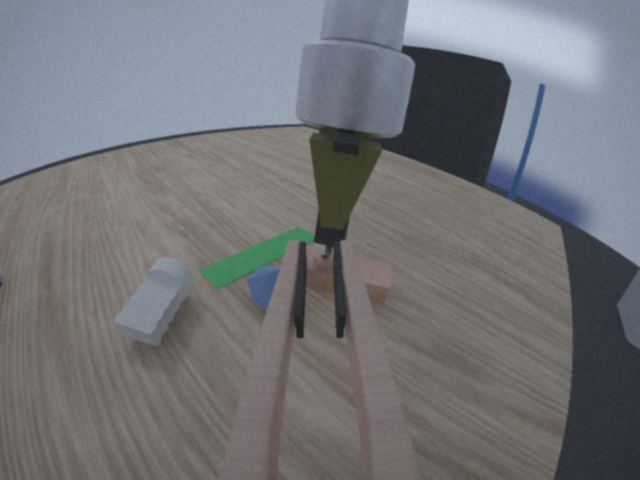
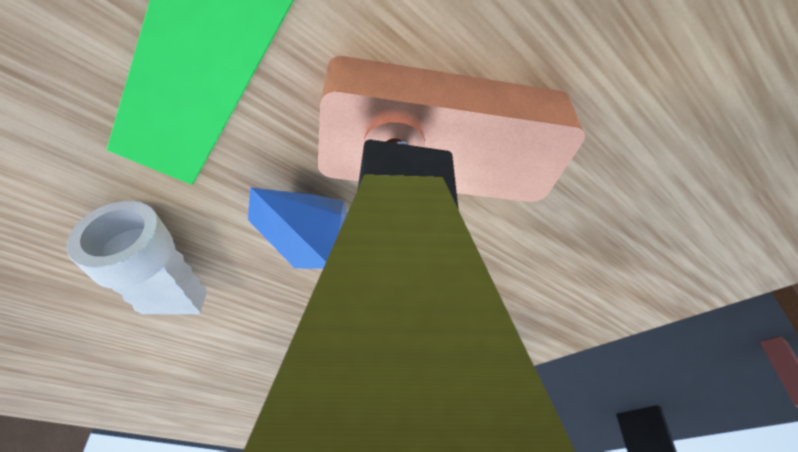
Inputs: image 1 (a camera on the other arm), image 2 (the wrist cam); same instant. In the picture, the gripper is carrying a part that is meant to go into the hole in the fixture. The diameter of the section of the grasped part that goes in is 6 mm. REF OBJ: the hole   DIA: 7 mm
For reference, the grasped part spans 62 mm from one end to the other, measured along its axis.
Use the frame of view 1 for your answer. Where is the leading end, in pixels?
(328, 254)

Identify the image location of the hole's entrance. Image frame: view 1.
(325, 256)

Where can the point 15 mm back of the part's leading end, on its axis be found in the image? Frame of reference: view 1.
(330, 238)

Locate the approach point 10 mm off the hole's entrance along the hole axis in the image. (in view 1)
(326, 246)

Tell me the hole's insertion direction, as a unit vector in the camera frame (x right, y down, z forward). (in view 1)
[-0.12, 0.85, 0.52]

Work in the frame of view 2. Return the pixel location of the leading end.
(401, 149)

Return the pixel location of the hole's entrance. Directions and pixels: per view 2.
(394, 147)

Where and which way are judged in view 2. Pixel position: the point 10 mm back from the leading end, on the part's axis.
(401, 170)

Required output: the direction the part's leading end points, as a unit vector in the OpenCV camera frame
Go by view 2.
[0.00, -0.74, 0.68]

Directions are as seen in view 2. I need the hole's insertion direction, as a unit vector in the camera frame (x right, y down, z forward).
[0.00, -0.79, 0.61]

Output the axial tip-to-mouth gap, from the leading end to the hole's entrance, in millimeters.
2.2

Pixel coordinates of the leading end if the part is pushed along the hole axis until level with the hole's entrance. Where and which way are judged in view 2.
(401, 144)

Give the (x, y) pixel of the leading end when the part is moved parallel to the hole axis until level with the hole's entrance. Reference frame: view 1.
(327, 256)

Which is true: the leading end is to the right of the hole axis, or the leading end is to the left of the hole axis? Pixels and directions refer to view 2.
Right

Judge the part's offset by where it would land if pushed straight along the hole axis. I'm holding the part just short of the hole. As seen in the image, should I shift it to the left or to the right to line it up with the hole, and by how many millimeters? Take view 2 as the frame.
To the left, 2.1 mm

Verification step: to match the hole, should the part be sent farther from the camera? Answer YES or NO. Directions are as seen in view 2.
YES

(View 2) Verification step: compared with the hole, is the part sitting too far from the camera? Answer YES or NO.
NO

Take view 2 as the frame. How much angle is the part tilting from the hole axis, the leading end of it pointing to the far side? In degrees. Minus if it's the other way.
4.8

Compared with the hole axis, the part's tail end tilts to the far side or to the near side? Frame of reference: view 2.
Near side
